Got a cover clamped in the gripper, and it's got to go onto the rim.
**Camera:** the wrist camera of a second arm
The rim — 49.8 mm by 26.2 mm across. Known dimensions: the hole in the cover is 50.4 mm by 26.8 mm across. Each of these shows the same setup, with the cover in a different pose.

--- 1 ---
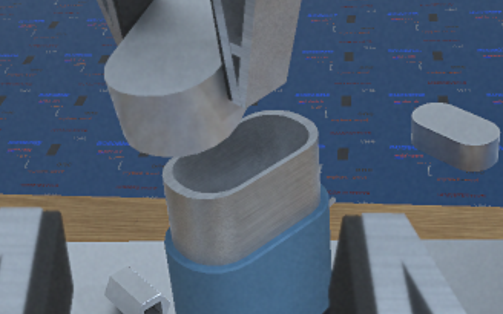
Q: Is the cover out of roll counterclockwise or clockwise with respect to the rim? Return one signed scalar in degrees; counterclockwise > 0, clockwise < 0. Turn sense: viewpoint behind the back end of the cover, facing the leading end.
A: 26

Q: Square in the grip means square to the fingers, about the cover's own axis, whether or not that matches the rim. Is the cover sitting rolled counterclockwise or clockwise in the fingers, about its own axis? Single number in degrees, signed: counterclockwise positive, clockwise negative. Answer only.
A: 26

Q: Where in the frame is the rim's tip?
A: (241, 151)

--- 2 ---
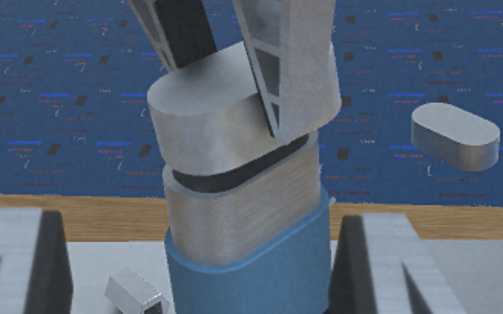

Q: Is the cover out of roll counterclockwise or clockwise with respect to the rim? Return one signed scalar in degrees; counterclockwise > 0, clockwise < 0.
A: -10

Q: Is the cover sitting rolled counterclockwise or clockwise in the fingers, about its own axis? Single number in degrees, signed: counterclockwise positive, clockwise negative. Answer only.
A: -10

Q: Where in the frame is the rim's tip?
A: (241, 151)

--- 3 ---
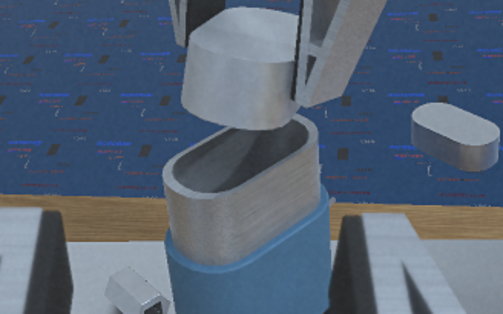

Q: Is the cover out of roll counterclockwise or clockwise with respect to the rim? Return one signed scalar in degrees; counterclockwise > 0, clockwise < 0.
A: 31

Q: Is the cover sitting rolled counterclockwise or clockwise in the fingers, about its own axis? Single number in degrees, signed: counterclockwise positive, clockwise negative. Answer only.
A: 31

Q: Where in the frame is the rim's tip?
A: (241, 151)
